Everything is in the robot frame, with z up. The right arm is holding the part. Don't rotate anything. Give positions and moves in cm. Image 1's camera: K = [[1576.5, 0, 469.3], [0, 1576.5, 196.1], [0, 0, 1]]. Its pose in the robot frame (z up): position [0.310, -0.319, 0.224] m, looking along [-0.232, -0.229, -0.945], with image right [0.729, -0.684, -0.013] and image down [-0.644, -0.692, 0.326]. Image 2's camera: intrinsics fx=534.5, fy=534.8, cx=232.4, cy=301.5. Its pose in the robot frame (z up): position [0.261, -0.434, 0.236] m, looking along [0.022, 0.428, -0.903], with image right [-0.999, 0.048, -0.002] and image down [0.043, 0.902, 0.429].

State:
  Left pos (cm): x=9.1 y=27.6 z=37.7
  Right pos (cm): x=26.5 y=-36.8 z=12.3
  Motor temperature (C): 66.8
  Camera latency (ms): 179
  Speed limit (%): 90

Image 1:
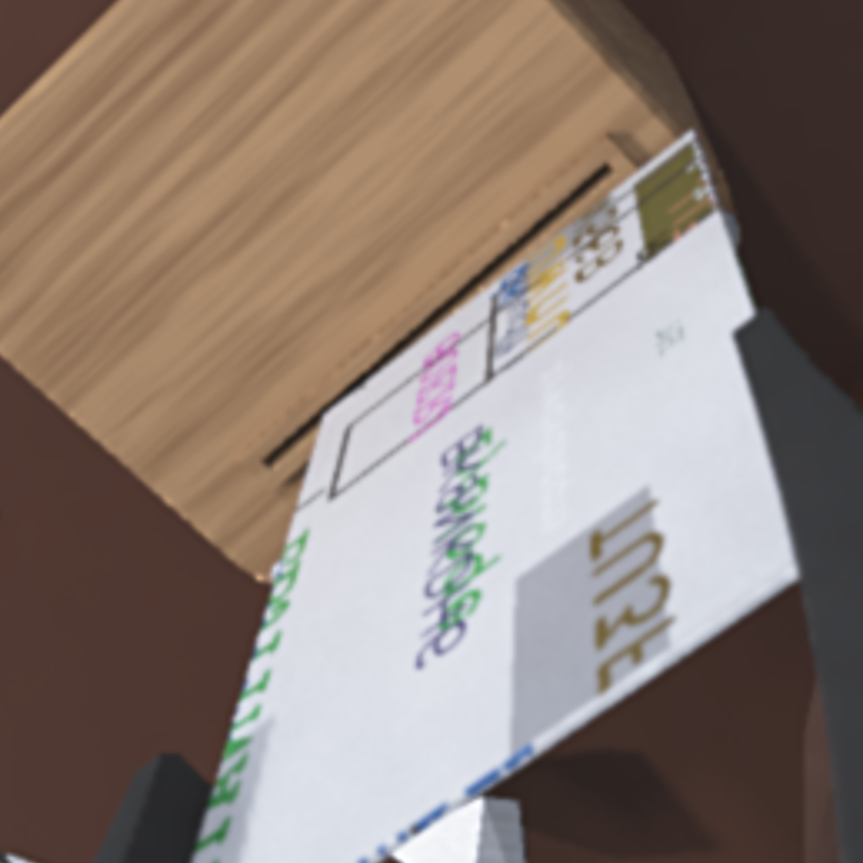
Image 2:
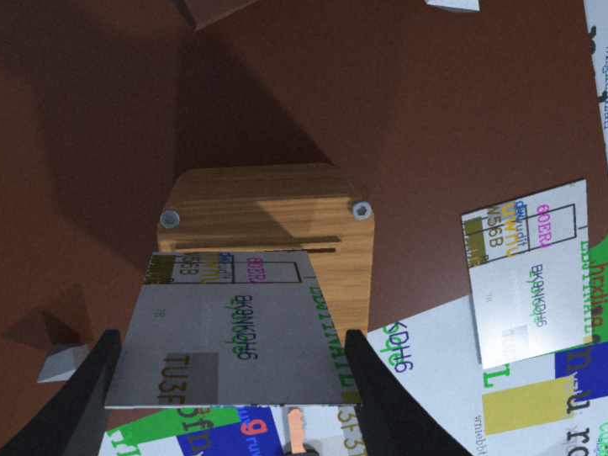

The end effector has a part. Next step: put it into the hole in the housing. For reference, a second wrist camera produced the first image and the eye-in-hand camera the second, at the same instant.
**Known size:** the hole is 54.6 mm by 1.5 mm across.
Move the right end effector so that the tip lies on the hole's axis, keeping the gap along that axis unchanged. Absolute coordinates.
x=25.5 y=-36.7 z=12.3
